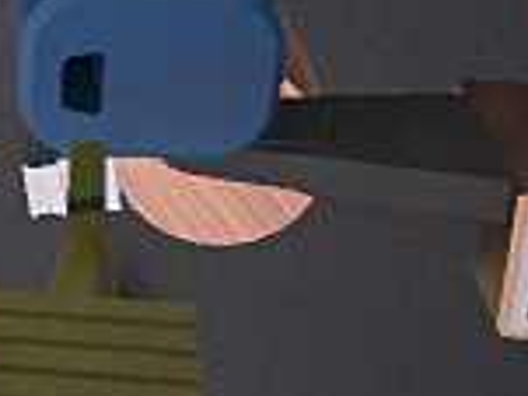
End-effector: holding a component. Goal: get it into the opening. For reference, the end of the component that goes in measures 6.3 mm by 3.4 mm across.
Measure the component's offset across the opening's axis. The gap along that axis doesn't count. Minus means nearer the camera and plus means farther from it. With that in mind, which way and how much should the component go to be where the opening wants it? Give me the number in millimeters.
-5 mm
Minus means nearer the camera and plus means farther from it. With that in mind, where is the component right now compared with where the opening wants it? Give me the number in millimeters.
+5 mm
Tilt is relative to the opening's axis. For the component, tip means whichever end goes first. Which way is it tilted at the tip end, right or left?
right
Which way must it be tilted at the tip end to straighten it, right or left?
left
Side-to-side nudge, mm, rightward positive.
1 mm
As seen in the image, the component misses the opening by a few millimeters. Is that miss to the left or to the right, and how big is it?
To the left, 1 mm
